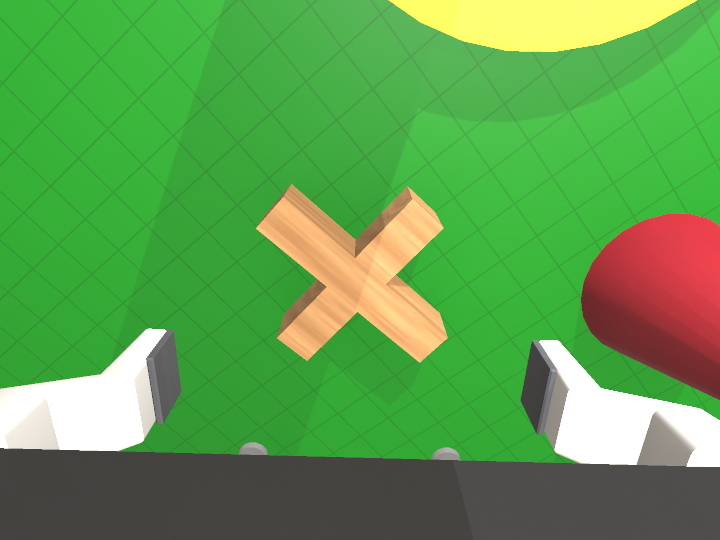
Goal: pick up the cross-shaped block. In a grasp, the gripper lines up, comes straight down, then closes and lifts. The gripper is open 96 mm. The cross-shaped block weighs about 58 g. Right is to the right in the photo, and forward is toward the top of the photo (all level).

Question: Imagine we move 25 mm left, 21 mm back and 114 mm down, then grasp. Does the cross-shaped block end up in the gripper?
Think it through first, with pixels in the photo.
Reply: Open fingertips: (213, 273) and (401, 278)
Their height above the table: 10 mm
Way in: a finger hits the cross-shaped block at (403, 310).
Answer: No.

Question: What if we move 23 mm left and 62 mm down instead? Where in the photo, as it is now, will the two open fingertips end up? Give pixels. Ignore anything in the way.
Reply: (173, 274) and (417, 281)

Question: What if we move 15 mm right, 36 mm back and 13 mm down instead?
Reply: (253, 433) and (544, 441)

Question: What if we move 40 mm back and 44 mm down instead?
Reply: (232, 385) and (477, 392)

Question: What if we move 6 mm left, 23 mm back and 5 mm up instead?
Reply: (162, 440) and (501, 449)
